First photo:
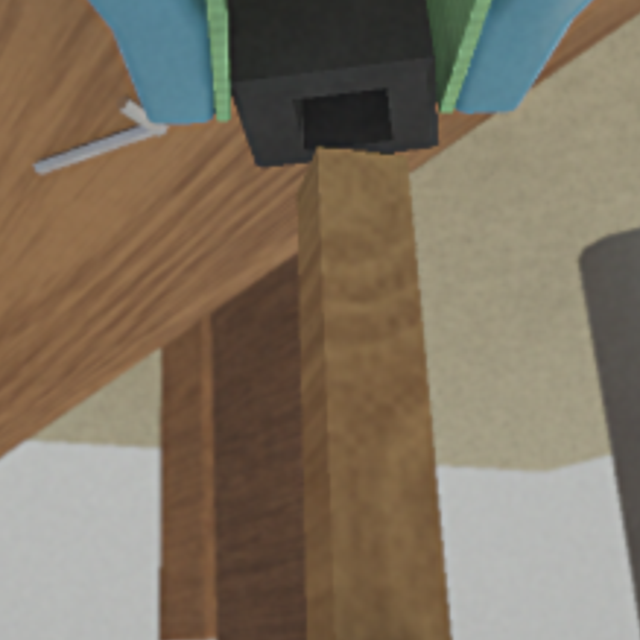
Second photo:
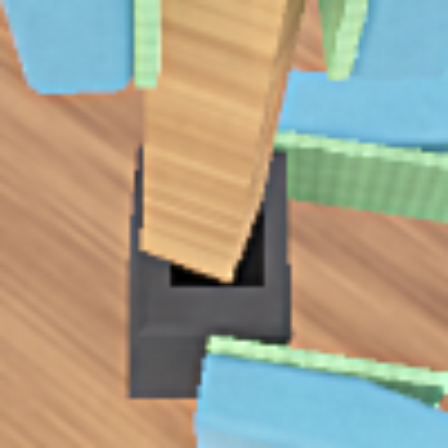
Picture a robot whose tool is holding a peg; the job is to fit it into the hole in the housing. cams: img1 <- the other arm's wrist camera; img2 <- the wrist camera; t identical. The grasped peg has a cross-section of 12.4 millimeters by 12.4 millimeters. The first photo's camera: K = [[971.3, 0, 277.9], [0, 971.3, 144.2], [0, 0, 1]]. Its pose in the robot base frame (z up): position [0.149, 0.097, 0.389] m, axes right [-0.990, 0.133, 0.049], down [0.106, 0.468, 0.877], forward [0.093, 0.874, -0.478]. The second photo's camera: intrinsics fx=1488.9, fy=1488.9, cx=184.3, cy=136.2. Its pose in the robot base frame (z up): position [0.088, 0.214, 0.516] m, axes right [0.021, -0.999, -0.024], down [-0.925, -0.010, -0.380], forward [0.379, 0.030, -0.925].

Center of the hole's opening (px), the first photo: [344, 121]
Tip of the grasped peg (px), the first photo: [350, 171]
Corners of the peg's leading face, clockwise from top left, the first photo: [321, 146], [401, 154], [377, 193], [302, 186]
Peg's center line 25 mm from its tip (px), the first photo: [360, 345]
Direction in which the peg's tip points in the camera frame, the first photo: [-0.01, -0.85, 0.53]
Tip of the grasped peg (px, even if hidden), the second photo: [201, 226]
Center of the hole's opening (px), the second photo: [217, 242]
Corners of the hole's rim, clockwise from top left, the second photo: [171, 197], [262, 199], [265, 287], [171, 286]
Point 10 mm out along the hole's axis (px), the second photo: [224, 218]
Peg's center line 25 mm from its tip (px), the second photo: [211, 151]
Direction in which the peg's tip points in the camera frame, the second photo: [-0.04, 0.41, 0.91]
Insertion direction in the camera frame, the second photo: [-0.07, 0.38, 0.92]
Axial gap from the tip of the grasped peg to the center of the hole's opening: 6.6 mm
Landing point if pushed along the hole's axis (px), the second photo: [198, 242]
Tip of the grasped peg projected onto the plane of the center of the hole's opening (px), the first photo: [346, 131]
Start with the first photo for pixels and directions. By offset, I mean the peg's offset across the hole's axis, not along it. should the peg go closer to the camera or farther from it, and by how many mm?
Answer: closer to the camera, 2.7 mm
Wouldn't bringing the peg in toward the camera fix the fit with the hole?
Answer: Yes
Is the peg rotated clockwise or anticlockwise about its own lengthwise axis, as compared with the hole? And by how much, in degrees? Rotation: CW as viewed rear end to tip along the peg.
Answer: Clockwise, 21°
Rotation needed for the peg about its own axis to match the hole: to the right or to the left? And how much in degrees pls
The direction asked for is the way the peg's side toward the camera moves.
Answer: Left, 21°
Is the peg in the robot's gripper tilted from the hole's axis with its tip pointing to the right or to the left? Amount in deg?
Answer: Right, 2°
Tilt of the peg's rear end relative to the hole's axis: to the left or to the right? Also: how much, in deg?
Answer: Left, 2°
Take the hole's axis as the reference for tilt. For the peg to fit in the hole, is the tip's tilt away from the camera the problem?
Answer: No
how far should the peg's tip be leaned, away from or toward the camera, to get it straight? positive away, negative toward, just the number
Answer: +2°
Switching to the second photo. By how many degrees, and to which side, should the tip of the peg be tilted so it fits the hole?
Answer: 2° to the left
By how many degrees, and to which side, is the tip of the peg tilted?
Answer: 2° to the right
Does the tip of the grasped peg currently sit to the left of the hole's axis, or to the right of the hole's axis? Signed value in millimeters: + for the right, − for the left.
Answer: -2.6
